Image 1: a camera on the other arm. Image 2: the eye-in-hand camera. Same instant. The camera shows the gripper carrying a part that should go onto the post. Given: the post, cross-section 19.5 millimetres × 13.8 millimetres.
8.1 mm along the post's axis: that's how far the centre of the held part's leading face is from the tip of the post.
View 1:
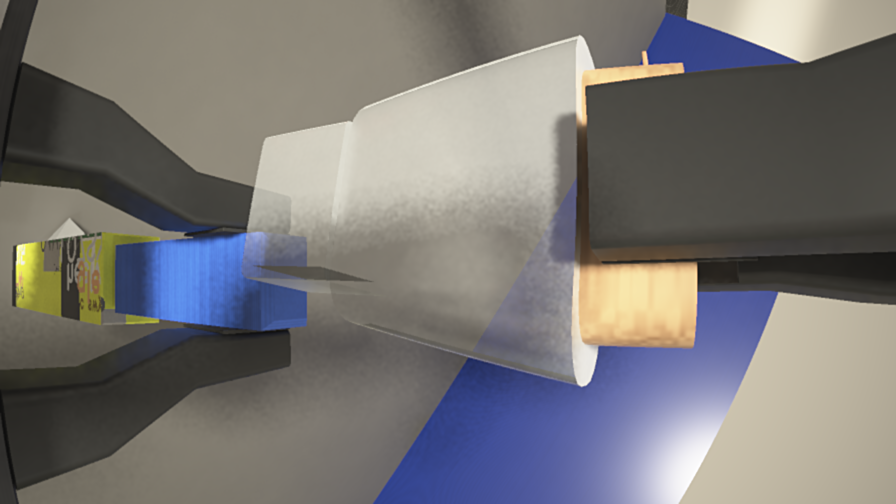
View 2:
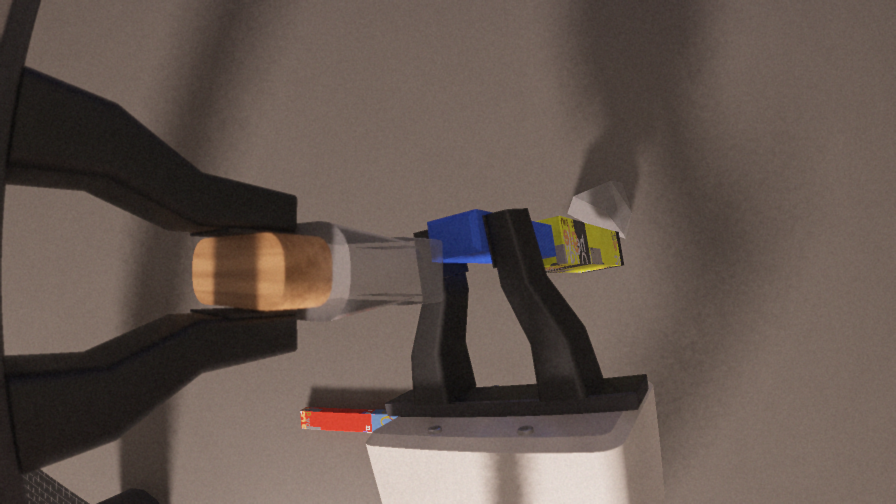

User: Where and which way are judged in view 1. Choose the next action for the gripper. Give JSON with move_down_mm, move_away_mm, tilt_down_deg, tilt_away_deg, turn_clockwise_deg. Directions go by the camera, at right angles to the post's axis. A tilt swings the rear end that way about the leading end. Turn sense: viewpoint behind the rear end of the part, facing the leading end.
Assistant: {"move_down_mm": 12.3, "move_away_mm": 8.7, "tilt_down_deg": -1, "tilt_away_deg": 1, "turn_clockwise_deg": -9}
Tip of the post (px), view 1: (291, 281)
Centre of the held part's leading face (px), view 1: (288, 217)
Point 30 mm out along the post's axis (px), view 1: (419, 281)
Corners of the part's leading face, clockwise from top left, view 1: (264, 135), (330, 170), (313, 293), (239, 276)
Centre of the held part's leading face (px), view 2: (410, 271)
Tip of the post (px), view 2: (450, 235)
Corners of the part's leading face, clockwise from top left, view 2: (380, 242), (443, 239), (443, 302), (380, 299)
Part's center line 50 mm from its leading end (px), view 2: (289, 271)
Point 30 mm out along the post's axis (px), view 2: (390, 229)
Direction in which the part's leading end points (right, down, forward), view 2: [0.53, 0.03, 0.85]
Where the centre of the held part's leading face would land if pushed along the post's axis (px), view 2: (425, 271)
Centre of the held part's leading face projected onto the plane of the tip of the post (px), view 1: (258, 220)
